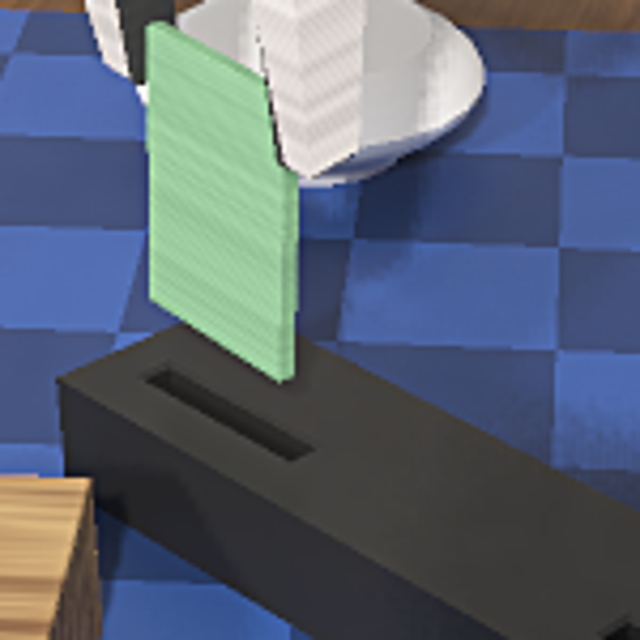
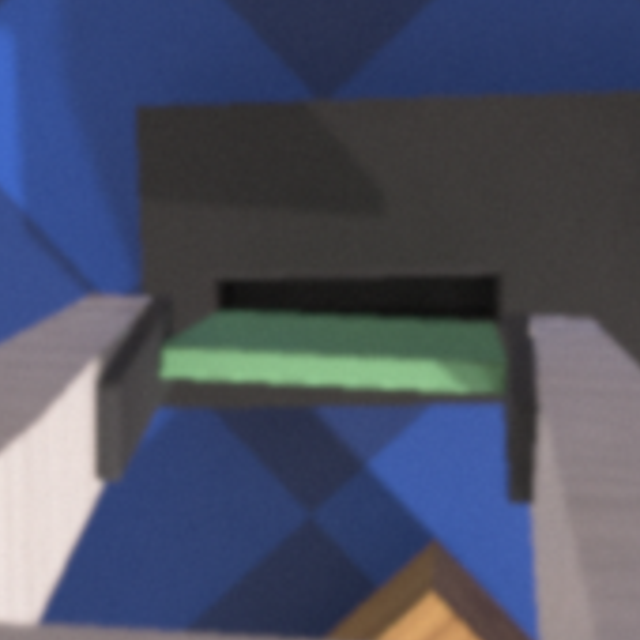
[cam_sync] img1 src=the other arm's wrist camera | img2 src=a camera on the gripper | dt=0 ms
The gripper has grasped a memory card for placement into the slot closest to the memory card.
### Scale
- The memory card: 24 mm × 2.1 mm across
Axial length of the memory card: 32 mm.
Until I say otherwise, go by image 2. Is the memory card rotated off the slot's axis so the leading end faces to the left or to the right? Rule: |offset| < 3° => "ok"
ok
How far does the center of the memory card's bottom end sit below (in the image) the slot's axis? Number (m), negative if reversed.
+0.0015
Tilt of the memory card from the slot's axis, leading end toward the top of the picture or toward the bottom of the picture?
down
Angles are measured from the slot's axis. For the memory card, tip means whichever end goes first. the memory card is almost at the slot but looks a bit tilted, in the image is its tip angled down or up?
its tip is angled down.
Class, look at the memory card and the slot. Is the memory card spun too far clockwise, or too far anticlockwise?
clockwise
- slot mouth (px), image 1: [228, 410]
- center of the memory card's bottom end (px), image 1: [220, 338]
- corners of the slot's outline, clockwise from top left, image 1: [142, 375], [169, 363], [318, 445], [290, 459]
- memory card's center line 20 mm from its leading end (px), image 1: [221, 169]
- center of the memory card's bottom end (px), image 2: [355, 329]
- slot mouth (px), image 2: [354, 300]
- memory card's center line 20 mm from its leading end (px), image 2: [342, 352]
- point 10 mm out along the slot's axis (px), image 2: [346, 312]
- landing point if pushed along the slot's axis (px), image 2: [362, 316]
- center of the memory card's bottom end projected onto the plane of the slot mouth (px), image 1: [223, 416]
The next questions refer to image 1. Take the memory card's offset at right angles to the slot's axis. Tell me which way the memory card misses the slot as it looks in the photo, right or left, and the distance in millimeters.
Left, 0.7 millimeters
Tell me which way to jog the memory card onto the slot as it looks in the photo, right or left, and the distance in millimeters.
Right, 0.7 millimeters
